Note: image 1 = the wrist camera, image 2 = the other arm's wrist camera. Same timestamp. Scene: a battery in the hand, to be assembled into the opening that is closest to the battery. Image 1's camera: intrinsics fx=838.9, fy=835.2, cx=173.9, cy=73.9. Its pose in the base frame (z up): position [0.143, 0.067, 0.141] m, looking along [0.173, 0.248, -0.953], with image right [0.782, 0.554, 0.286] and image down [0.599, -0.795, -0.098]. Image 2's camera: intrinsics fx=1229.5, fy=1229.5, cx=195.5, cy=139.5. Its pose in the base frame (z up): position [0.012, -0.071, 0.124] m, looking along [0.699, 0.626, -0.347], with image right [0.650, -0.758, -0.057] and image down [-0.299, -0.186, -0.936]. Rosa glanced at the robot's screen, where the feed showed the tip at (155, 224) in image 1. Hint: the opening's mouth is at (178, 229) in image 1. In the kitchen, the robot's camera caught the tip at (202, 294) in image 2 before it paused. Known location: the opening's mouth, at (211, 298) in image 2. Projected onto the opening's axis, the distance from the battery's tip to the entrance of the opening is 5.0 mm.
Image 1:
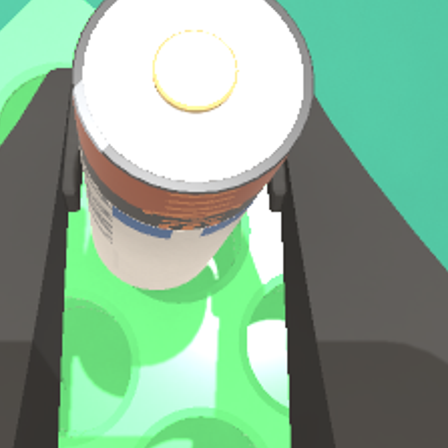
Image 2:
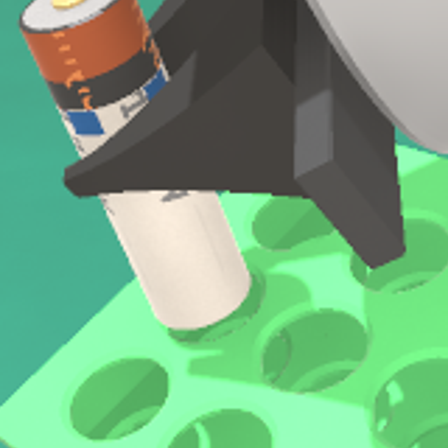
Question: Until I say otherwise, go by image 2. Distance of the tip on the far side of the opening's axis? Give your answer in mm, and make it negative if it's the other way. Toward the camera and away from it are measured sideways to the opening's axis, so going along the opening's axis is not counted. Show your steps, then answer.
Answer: Tip at (202, 294), opening at (211, 298)
Gap along the axis ≈ 5.0 mm
Pushed straight in, it lands at (210, 311)
Its miss has a component of 11.3 px closer to the camera
Scale that way ≈ 3.18 px/mm
Offset = 11.3 / 3.18 = 3.6 mm
Final answer: -3.6
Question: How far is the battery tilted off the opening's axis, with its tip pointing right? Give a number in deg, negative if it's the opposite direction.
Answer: -1
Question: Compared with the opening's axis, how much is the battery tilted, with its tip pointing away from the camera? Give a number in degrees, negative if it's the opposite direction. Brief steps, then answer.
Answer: Tip at (202, 294)
50 mm back along its center line: (113, 93)
If it were straight, that would be at (112, 103)
The difference has a component of 8.9 px farther from the camera
At about 2.76 px/mm, that's 8.9 / 2.76 = 3.2 mm
Its back end leans asin(3.2 / 50) = 4° that way, so its tip points closer to the camera
Final answer: -4
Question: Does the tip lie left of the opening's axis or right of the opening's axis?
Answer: left
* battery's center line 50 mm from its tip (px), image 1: (177, 139)
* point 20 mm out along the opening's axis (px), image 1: (179, 205)
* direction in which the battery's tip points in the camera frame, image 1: [-0.07, 0.35, 0.93]
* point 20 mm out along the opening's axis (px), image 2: (178, 229)
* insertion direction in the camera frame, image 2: [0.33, 0.77, 0.55]
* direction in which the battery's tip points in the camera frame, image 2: [0.33, 0.80, 0.50]
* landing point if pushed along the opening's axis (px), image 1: (156, 230)
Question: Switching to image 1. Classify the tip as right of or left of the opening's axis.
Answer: left
